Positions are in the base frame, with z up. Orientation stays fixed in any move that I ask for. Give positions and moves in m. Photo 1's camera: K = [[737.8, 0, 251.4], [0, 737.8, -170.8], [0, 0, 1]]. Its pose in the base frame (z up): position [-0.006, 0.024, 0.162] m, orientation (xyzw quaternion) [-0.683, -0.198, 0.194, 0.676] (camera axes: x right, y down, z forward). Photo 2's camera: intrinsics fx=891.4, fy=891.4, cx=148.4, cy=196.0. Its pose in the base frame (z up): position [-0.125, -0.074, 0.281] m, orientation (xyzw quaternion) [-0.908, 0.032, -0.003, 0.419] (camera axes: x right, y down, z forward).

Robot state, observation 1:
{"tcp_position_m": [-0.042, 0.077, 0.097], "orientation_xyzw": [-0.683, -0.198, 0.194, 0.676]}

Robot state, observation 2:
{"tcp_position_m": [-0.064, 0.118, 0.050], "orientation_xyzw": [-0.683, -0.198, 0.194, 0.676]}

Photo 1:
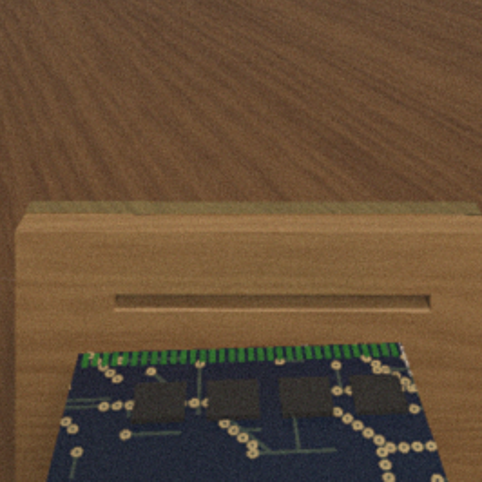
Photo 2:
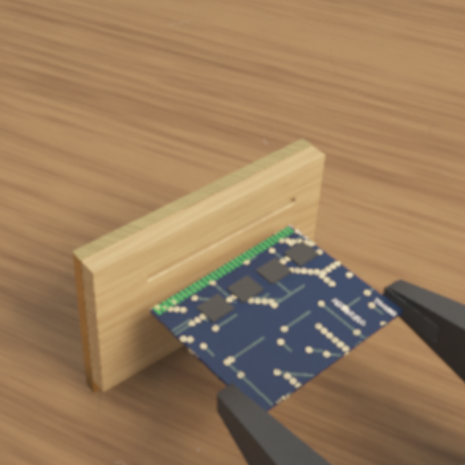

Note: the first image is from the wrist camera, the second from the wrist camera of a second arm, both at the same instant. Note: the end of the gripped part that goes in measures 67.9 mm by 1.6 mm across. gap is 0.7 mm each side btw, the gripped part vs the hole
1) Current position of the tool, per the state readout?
[-0.064, 0.118, 0.050]
